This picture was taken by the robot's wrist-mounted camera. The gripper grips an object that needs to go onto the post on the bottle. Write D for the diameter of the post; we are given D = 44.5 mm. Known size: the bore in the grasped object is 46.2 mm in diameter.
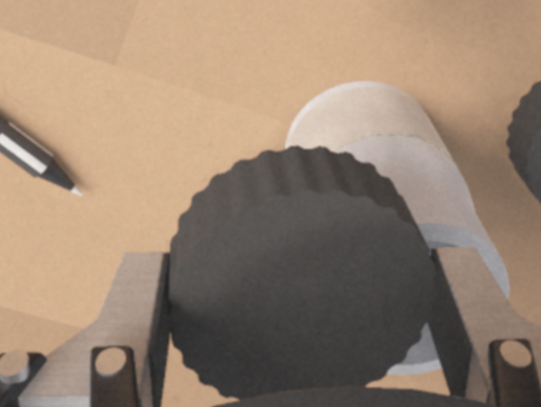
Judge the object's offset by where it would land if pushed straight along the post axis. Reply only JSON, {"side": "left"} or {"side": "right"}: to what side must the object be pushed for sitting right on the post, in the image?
{"side": "right"}
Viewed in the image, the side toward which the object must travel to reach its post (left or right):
Right
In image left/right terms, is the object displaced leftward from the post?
Yes
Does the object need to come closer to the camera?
No.
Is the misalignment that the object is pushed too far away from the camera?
No
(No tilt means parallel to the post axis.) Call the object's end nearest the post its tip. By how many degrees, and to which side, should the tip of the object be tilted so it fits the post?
3° to the right
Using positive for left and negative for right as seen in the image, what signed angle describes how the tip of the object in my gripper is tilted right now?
3°
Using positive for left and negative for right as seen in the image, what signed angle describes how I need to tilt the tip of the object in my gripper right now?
-3°
